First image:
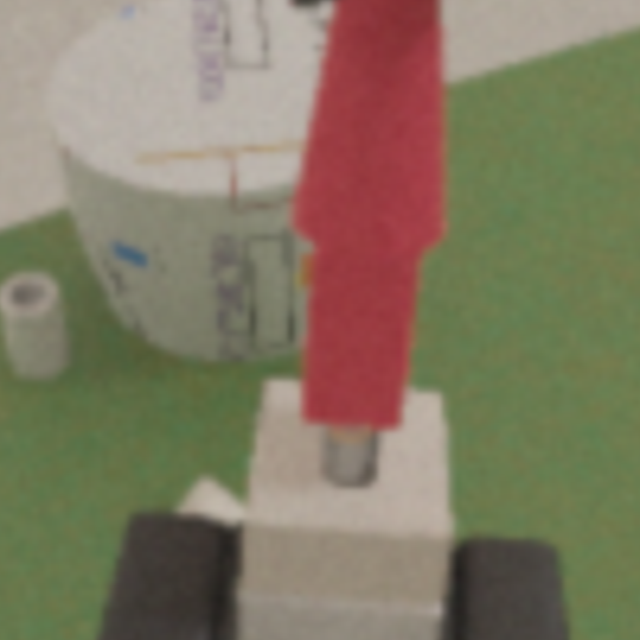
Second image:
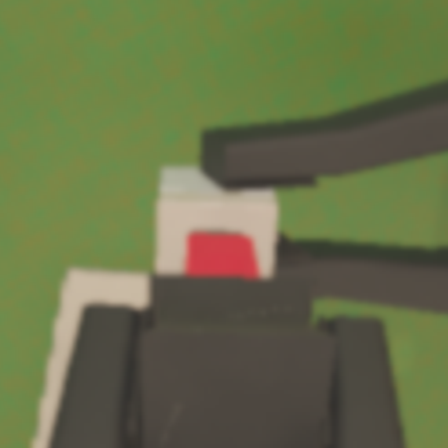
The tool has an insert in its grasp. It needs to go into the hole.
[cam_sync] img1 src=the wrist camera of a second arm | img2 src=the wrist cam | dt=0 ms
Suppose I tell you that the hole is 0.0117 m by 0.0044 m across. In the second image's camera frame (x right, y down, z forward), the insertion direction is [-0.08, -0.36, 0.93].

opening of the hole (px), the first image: (351, 449)
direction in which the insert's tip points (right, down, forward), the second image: [-0.08, -0.36, 0.93]
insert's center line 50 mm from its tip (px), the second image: (231, 371)
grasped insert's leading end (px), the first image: (346, 449)
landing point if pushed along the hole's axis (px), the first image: (346, 451)
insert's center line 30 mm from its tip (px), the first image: (381, 81)
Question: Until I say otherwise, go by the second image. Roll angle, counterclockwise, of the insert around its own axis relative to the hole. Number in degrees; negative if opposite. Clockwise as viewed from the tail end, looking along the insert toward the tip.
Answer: 0
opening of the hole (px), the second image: (216, 240)
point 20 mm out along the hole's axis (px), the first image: (373, 213)
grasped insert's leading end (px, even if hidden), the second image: (218, 242)
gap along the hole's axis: 0.2 mm
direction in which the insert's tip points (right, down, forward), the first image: [-0.09, 0.88, 0.46]
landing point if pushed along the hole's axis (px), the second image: (218, 242)
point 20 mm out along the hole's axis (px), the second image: (219, 282)
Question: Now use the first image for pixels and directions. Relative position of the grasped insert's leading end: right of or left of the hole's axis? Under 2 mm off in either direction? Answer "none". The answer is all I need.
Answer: none
